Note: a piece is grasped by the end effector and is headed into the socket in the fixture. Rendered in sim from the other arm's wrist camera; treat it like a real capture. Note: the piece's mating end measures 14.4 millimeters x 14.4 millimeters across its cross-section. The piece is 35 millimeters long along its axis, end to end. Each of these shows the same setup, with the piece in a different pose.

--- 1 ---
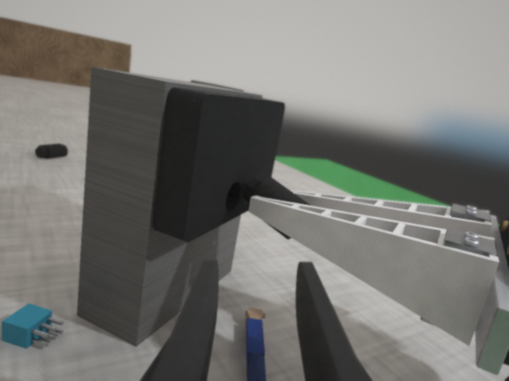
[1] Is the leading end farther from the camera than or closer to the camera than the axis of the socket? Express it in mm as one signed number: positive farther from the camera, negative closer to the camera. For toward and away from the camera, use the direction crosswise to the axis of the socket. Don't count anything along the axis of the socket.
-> 7.8
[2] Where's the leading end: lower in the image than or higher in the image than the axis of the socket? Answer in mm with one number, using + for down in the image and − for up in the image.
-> -8.3
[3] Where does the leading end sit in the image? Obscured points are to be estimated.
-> [250, 186]
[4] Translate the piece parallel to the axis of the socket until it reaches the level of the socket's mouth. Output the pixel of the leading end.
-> [243, 184]

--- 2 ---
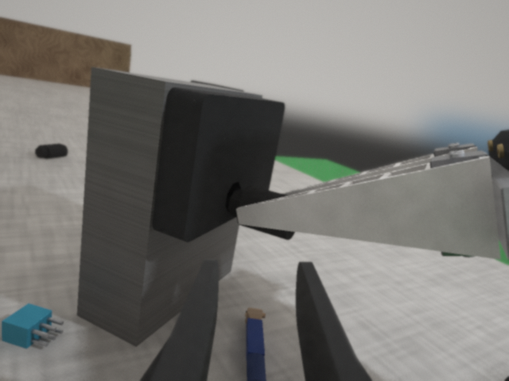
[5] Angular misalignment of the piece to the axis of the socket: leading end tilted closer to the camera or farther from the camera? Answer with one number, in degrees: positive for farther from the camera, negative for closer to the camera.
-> 3.3
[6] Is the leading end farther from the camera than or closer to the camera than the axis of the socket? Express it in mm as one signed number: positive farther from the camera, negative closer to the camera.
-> 0.7
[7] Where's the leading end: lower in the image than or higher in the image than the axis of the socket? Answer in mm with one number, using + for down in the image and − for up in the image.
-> 2.6
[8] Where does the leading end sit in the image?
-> [235, 202]
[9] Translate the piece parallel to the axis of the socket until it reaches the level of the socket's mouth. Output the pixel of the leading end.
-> [232, 201]

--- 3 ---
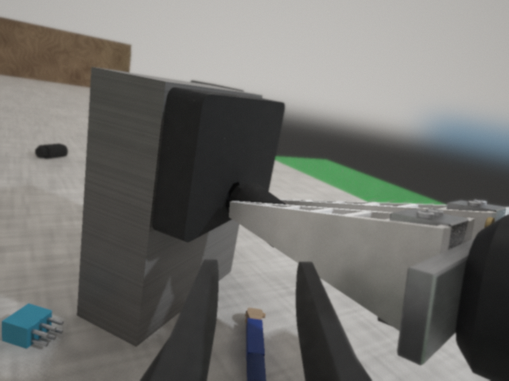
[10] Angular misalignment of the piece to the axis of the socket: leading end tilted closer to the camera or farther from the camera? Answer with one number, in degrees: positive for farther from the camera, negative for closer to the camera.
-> 17.6
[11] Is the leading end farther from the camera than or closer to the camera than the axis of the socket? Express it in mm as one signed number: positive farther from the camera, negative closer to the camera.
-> 1.1
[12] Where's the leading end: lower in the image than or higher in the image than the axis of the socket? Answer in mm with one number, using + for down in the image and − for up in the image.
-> -2.0
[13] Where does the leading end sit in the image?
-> [240, 195]
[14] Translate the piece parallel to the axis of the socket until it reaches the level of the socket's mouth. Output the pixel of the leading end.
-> [235, 193]

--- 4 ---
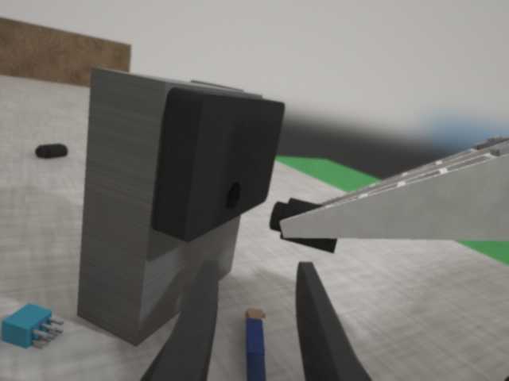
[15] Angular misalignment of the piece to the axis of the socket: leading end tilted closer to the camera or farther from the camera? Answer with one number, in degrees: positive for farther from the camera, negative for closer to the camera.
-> -7.2
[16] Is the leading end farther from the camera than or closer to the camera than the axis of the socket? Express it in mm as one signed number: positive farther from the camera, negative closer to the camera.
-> 0.4
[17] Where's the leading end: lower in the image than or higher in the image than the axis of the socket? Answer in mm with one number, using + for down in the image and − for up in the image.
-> 2.9
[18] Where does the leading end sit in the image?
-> [273, 214]
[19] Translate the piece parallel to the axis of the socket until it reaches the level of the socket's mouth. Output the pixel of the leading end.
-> [232, 201]

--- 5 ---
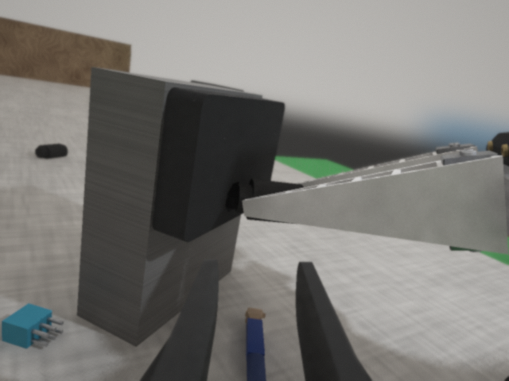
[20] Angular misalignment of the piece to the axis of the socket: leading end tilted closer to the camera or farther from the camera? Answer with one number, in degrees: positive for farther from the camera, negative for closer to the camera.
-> -33.2
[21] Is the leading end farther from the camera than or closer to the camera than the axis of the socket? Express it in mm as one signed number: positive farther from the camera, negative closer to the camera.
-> -4.1
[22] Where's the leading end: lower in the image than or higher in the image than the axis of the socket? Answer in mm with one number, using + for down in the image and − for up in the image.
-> 0.0
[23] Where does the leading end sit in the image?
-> [237, 198]
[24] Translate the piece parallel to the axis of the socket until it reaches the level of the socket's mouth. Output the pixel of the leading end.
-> [230, 195]

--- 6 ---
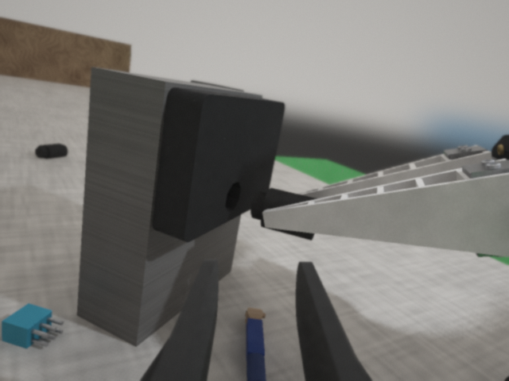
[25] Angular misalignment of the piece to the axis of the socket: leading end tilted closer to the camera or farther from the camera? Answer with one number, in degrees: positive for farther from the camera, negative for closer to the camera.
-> -5.3
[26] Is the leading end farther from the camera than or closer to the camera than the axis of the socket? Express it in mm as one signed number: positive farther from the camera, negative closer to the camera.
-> 6.1
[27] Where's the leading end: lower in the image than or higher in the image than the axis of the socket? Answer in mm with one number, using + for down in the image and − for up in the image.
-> 0.4
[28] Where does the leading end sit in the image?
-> [255, 204]
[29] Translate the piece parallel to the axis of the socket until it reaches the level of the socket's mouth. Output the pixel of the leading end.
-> [237, 198]

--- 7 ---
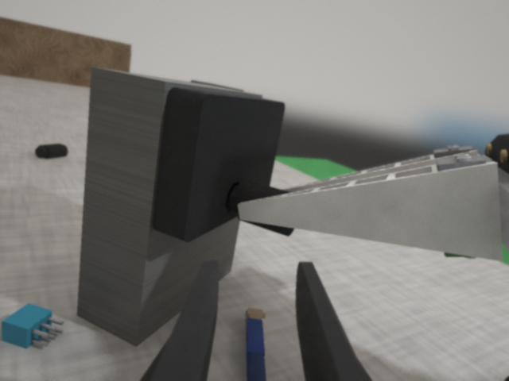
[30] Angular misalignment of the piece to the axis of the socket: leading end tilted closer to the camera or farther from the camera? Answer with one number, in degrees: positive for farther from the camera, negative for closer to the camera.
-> 0.0
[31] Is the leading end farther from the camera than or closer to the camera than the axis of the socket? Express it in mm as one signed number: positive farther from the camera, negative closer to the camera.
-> 0.0
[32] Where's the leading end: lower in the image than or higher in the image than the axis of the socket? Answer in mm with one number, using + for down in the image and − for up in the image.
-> 0.0
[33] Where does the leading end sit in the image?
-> [235, 197]
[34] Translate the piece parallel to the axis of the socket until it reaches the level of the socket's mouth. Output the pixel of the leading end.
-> [233, 196]
